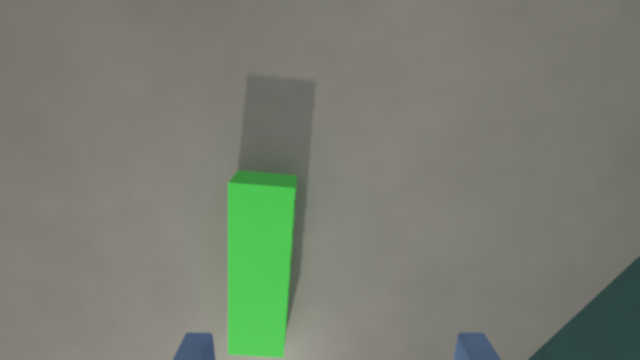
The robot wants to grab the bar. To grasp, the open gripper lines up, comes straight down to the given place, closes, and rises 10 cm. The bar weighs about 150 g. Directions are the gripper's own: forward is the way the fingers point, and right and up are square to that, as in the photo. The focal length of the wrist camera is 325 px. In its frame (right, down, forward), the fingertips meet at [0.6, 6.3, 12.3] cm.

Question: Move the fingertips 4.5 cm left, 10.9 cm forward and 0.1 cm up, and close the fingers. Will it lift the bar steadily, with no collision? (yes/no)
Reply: yes

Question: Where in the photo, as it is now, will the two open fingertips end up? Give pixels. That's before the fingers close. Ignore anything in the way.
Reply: [196, 220] and [327, 221]

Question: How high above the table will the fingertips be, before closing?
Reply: 2.2 cm

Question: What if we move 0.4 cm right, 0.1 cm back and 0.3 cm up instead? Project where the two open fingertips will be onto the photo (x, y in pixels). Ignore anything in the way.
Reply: [223, 341] and [466, 341]

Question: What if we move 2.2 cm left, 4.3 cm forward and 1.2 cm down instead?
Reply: [199, 298] and [376, 298]

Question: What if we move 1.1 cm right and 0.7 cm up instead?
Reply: [243, 331] and [488, 331]

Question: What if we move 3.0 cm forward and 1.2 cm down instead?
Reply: [235, 316] and [425, 316]

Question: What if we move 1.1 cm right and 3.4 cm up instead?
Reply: [237, 267] and [499, 268]

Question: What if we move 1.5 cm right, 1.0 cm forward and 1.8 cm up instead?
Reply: [257, 288] and [489, 288]

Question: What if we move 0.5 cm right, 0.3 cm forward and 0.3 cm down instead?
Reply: [229, 347] and [462, 347]
